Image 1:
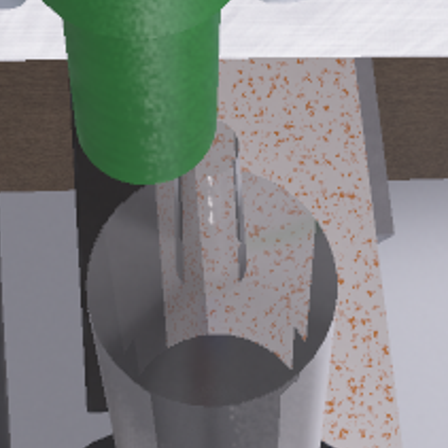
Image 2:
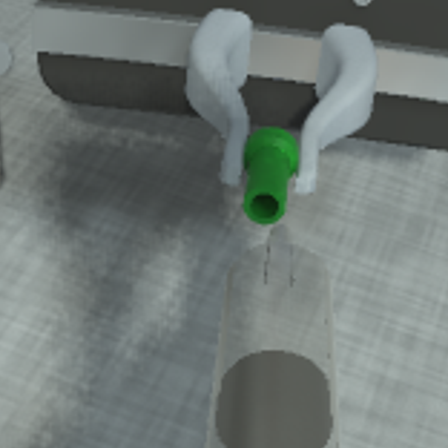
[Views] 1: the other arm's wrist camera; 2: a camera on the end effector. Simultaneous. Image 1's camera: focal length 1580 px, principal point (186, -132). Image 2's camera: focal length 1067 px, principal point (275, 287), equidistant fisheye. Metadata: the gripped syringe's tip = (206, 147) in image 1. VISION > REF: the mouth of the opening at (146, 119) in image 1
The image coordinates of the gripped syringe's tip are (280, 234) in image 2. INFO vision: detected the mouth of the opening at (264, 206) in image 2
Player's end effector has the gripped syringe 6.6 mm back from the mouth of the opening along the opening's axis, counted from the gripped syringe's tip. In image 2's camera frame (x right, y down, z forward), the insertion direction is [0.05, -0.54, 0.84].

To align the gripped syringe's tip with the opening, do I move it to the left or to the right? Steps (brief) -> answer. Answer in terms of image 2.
Tip at (280, 234), opening at (264, 206)
Gap along the axis ≈ 6.6 mm
Pushed straight in, it lands at (282, 215)
Its miss has a component of 18.6 px to the right
Scale that way ≈ 5.64 px/mm
Offset = 18.6 / 5.64 = 3.3 mm
Answer: Left
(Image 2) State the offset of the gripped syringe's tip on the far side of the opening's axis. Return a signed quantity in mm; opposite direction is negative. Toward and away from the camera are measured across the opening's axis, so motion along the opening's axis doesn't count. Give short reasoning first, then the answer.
Image 2: tip at (280, 234), opening at (264, 206)
Image 1: tip at (206, 147), opening at (146, 119)
Let g be the gap along the axis, d the offset away from image 2's camera, and s the offset to the right in image 2
s ≈ 3.3 mm
In image 2 it looks 4.4 mm out along the axis: 0.47 g + 0.88 d - 0.02 s = 4.4
In image 1 it looks 1.8 mm out along the axis: 0.44 g - 0.9 d + 0.05 s = 1.8
Solving: g = 6.7 mm, d = 1.5 mm
Answer: 1.5
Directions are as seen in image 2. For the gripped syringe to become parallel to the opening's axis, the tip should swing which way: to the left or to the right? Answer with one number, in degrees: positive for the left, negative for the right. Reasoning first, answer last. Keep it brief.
Tip at (280, 234)
50 mm back along its center line: (274, 407)
If it were straight, that would be at (262, 419)
The difference has a component of 10.6 px to the right
At about 7.54 px/mm, that's 10.6 / 7.54 = 1.4 mm
Its back end leans asin(1.4 / 50) = 2° that way, so its tip points to the left
Answer: -2
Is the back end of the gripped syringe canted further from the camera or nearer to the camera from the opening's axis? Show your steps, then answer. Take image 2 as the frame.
If it were straight, the gripped syringe would be seen about 30° from end-on
It's seen about 27° from end-on
Its back end leans 30 - 27 = 3° nearer to the camera, so its tip points further from the camera
Answer: Nearer
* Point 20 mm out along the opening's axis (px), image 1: (153, 259)
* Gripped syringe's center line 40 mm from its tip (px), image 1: (216, 391)
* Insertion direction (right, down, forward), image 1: [0.00, -0.58, -0.82]
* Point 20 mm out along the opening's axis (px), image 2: (257, 264)
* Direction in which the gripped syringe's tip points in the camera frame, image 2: [0.02, -0.50, 0.87]
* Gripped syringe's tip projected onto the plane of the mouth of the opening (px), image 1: (207, 93)
